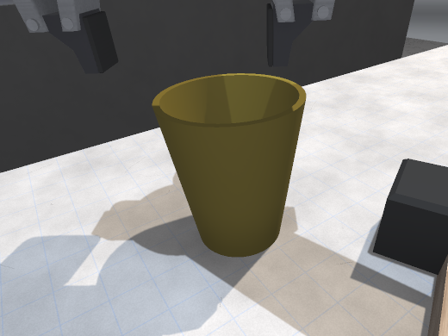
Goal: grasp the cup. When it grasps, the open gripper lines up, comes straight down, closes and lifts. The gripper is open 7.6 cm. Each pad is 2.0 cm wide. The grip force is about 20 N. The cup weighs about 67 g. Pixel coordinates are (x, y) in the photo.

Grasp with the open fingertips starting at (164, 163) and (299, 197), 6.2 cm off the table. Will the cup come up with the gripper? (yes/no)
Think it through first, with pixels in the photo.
Way in: a finger hits the cup at (160, 105).
Answer: no
